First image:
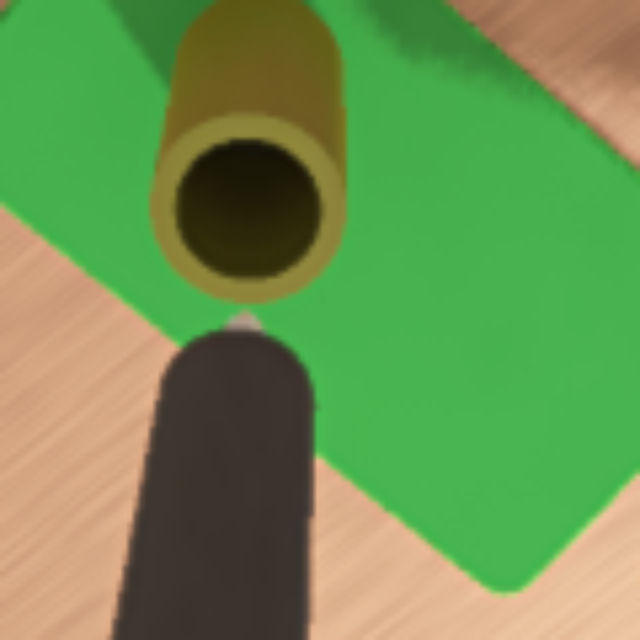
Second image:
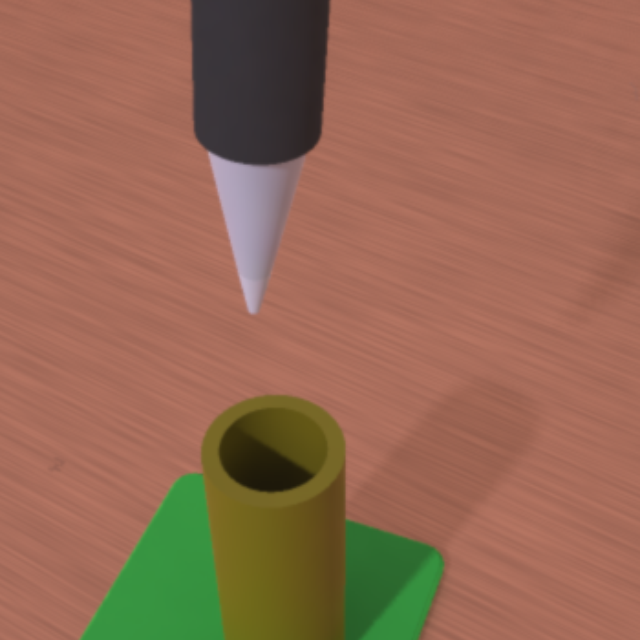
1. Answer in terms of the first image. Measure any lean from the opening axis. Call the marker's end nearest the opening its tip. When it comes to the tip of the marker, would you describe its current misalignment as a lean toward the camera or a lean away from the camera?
Away
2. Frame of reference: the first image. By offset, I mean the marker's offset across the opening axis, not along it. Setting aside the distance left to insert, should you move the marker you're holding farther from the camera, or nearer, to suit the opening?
Nearer
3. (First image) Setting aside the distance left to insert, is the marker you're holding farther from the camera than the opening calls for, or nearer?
Farther
